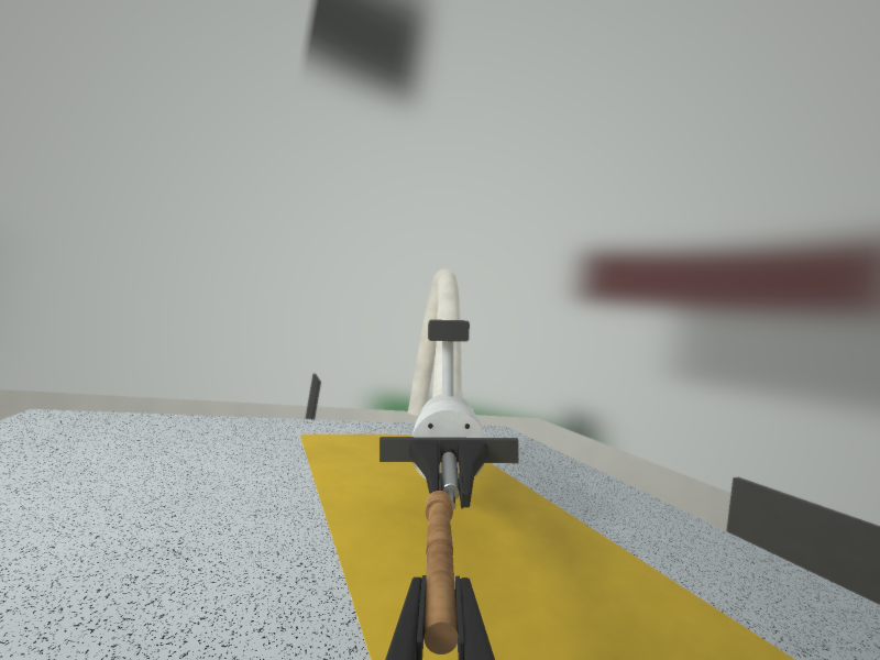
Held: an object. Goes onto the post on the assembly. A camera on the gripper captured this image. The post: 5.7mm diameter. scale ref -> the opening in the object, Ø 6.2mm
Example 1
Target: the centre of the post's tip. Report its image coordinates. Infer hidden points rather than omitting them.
x=451, y=506
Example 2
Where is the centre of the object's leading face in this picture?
x=439, y=503
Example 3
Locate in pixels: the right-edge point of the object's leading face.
x=452, y=503
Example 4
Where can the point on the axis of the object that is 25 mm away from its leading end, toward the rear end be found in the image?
x=439, y=531
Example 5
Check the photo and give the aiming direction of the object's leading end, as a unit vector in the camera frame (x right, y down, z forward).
[-0.01, -0.06, 1.00]
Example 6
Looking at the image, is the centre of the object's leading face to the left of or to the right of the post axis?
Left
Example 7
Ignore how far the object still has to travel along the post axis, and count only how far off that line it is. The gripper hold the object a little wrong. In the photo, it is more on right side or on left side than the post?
Left side
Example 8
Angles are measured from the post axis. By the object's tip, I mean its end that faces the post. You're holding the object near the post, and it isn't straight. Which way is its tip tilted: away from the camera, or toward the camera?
toward
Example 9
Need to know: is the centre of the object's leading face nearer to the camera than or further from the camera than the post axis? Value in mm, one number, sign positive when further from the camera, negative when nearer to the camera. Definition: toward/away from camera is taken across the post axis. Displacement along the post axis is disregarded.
-8
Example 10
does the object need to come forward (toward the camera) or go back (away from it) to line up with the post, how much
back, 8 mm
